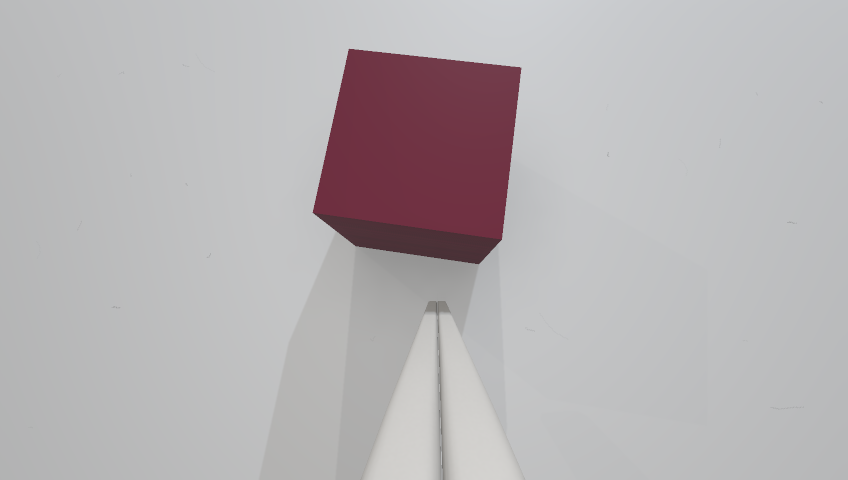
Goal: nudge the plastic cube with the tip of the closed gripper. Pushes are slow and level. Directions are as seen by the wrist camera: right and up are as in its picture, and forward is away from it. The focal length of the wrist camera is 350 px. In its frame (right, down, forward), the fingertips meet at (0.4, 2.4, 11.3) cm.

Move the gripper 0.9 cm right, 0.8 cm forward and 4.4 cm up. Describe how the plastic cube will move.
It slides, and turns counterclockwise by about 25° (seen from above).

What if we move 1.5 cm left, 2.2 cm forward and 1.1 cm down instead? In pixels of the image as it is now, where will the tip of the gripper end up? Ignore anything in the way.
(397, 331)

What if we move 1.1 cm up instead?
(437, 281)

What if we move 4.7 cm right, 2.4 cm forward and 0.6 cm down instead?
(555, 317)

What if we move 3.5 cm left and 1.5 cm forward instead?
(341, 306)
